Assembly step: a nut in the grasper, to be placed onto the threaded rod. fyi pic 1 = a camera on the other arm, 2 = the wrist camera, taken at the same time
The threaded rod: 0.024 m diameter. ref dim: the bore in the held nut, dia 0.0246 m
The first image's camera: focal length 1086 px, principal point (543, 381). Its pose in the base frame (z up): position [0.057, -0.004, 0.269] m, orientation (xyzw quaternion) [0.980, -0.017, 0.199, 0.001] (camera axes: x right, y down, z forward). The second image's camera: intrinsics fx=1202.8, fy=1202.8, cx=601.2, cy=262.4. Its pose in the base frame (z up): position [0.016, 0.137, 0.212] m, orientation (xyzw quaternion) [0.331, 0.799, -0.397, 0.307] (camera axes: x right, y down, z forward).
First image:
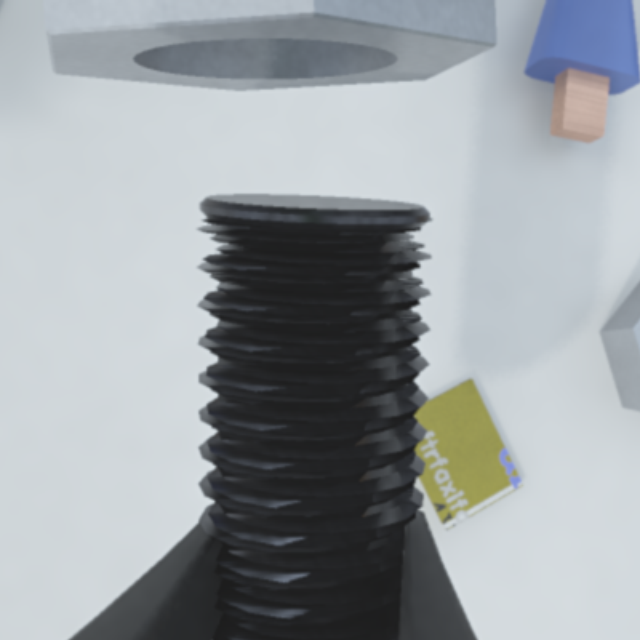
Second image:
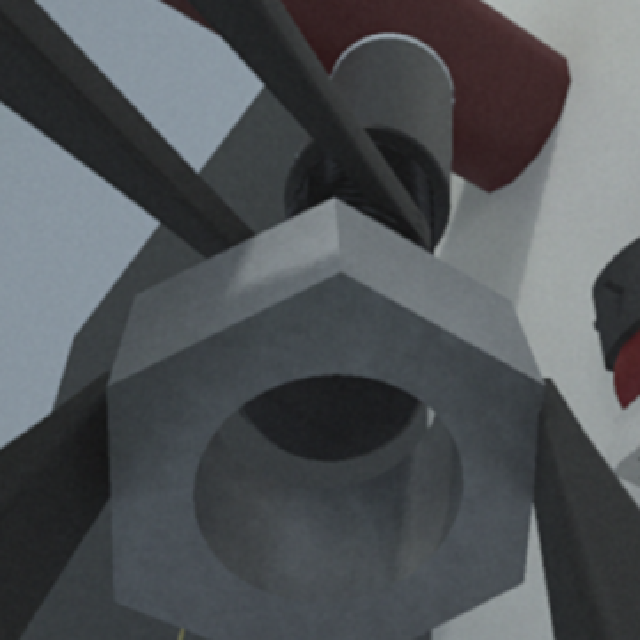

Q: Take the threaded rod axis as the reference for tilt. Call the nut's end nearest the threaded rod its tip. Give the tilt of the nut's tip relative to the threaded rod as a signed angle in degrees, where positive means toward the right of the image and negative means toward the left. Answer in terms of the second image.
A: -7°

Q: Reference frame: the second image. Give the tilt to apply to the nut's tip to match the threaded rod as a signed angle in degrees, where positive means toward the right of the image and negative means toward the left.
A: +7°

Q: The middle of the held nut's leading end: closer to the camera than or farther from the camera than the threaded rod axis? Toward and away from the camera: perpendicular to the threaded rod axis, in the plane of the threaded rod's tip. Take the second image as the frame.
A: Closer

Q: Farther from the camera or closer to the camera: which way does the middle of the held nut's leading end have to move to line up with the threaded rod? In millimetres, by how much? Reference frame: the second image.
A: 5.6 mm farther
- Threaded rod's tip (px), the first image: (317, 201)
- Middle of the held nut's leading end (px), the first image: (269, 61)
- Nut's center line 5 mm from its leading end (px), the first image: (265, 7)
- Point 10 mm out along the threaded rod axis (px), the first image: (318, 100)
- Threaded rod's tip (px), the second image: (329, 380)
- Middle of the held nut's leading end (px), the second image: (327, 390)
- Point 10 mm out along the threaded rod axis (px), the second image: (320, 420)
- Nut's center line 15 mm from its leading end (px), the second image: (330, 462)
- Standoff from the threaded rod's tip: 13.3 mm
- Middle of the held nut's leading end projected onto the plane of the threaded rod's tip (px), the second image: (338, 339)
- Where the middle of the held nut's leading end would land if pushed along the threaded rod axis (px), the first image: (268, 201)
